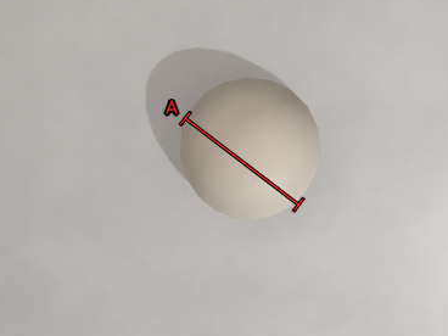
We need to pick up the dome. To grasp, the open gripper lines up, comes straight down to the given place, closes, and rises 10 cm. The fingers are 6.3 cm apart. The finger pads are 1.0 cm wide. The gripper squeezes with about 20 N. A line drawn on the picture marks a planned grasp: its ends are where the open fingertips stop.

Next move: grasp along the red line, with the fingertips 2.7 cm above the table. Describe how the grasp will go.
It slips out of the fingers as they lift.
